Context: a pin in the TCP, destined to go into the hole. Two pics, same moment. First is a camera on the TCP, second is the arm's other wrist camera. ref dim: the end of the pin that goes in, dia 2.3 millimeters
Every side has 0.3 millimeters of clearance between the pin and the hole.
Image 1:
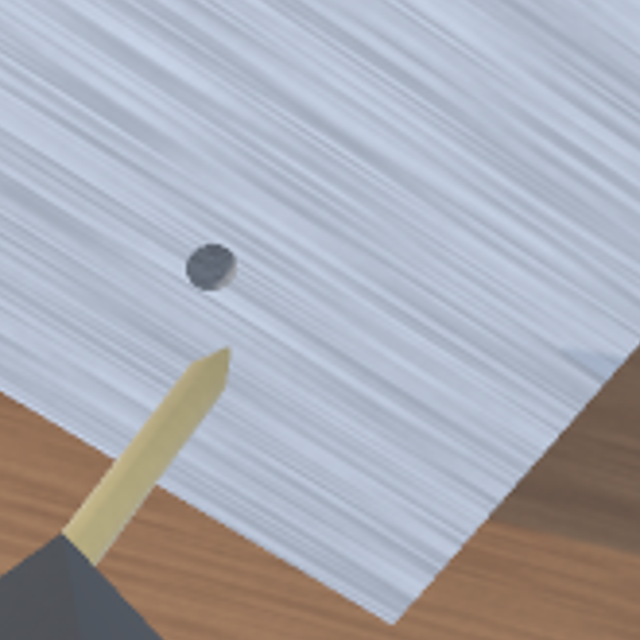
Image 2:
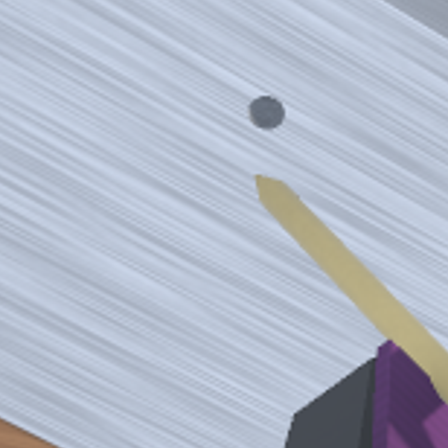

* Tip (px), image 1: (228, 349)
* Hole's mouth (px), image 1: (211, 267)
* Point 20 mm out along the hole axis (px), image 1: (245, 434)
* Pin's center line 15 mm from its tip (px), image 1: (124, 487)
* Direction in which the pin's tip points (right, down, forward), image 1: [0.43, -0.58, 0.69]
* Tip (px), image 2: (256, 176)
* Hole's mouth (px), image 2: (266, 113)
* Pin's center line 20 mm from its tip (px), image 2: (364, 289)
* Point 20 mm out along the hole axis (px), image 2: (247, 244)
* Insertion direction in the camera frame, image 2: [0.00, -0.58, 0.81]
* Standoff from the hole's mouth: 10 mm
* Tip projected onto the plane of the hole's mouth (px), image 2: (265, 112)
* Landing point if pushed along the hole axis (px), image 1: (212, 268)
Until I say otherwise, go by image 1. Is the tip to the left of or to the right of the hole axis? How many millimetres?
0 mm
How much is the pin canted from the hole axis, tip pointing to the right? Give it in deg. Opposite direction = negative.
25
